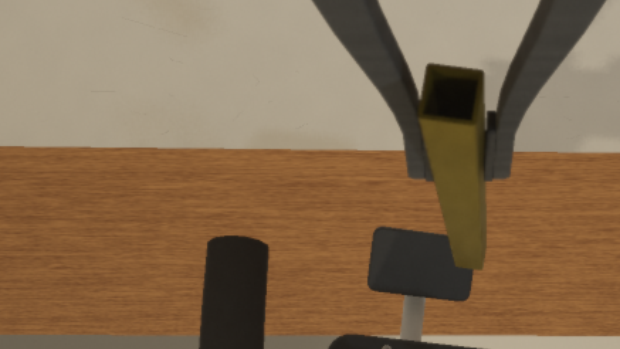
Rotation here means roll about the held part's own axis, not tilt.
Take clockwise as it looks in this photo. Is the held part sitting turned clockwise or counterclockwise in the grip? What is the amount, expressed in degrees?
9 degrees clockwise
